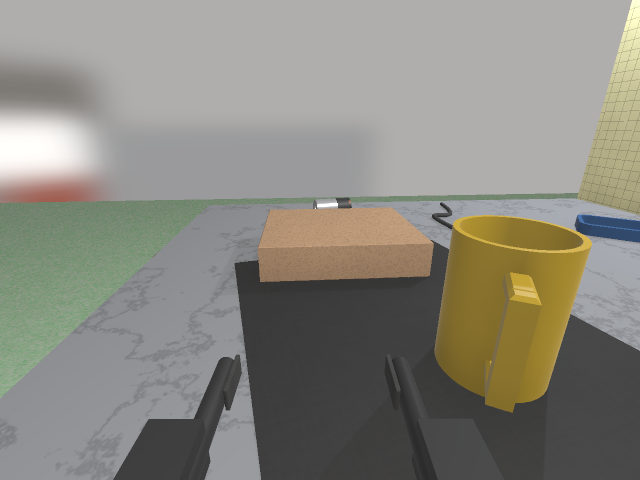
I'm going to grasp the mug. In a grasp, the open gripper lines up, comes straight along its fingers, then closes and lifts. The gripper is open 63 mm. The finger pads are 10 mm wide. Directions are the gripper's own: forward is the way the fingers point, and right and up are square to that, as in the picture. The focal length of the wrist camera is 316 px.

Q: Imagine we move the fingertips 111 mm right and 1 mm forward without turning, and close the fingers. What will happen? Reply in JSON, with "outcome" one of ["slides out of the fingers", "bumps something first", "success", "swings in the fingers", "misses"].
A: {"outcome": "misses"}
